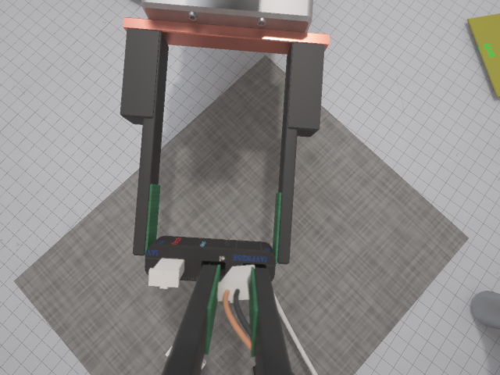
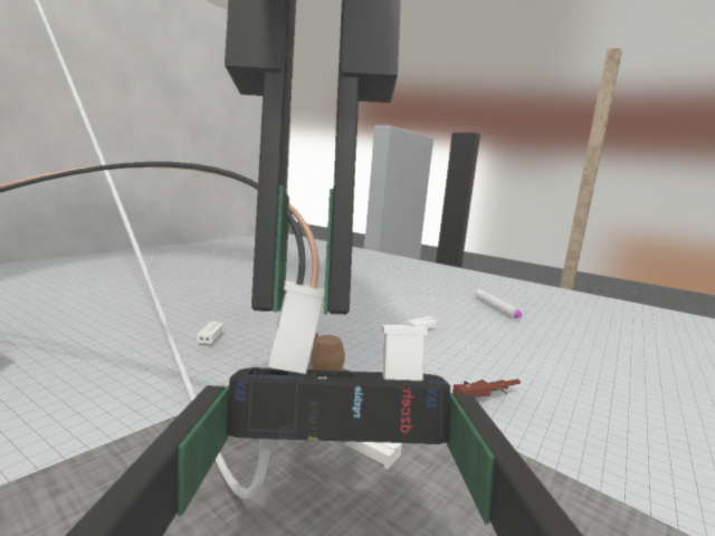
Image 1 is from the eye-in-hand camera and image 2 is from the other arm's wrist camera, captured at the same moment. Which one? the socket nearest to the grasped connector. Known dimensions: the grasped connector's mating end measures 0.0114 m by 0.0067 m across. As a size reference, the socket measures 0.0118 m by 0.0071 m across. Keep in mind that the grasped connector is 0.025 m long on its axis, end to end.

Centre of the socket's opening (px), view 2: (269, 372)
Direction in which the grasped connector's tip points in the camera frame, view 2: [-0.23, 0.97, 0.01]

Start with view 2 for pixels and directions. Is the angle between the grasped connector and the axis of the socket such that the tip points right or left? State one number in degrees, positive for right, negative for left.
-10
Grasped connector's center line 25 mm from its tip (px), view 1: (232, 291)

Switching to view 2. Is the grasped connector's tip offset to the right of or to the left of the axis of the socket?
Right

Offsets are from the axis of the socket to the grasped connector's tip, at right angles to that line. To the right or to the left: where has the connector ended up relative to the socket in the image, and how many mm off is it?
To the right, 4.9 mm

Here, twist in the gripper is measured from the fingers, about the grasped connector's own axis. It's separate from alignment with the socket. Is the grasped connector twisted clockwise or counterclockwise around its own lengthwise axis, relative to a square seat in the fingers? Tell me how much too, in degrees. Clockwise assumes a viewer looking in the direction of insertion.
Counterclockwise, 11°
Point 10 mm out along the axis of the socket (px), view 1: (254, 279)
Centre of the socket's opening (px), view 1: (253, 270)

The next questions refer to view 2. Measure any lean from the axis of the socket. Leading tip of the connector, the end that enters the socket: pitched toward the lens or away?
Away

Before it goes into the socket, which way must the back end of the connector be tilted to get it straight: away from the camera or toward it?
The back end must be tilted 5° away from the camera.
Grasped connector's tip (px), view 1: (243, 272)
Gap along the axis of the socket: 1.3 mm
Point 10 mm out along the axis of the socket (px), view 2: (271, 338)
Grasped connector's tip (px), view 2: (286, 368)
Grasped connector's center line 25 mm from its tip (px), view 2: (305, 287)

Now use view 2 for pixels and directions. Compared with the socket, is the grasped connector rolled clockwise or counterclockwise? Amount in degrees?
Counterclockwise, 12°

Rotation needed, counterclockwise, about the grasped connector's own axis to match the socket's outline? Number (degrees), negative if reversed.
-12
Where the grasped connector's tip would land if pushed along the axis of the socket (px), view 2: (286, 372)
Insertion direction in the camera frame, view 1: [-0.02, -0.10, 1.00]
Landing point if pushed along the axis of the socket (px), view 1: (243, 271)
